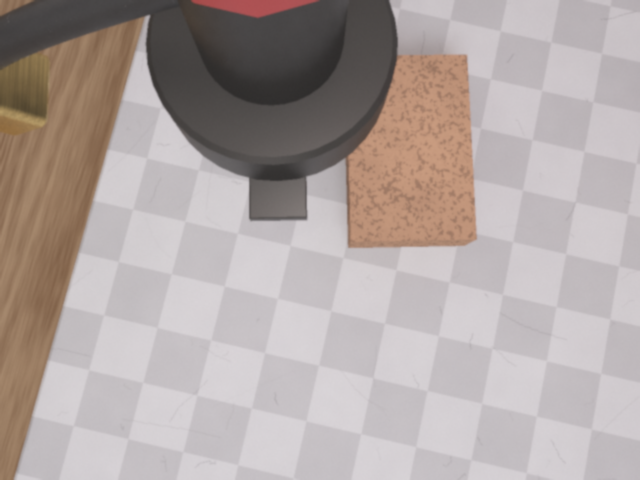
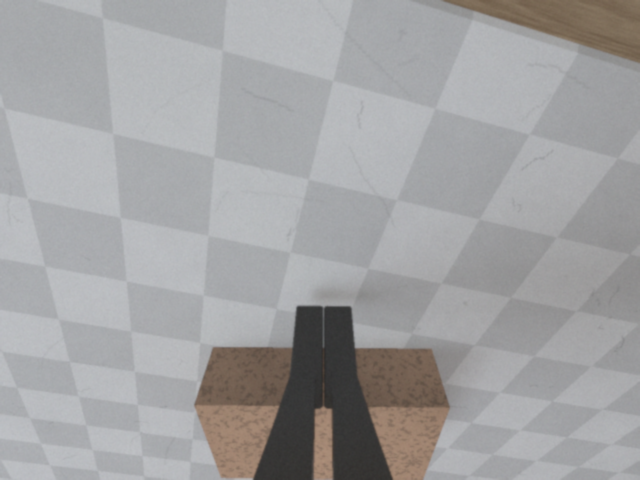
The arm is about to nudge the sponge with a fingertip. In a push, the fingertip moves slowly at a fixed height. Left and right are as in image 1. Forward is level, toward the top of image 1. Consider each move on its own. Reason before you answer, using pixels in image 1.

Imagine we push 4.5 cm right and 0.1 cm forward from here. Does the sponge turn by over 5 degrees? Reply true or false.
Center of mass: (406, 153)
Path: (288, 156) to (370, 154)
Looking along the push, its line passes 0.1 cm left of the center of mass.
That leaves almost no lever to turn it.
Answer: false

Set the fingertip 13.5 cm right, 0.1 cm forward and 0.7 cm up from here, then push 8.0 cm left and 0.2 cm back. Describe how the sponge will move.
Center of mass: (406, 153)
Path: (536, 151) to (390, 153)
The line of the push goes through the center of mass.
That leaves almost no lever to turn it.
Answer: It slides along with almost no turn.
